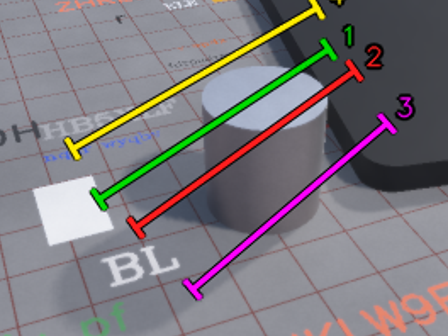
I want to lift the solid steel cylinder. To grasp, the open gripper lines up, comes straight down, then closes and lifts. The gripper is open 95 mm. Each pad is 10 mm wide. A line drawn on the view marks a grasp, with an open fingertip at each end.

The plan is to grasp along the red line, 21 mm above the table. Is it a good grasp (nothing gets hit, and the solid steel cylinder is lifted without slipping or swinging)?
Yes
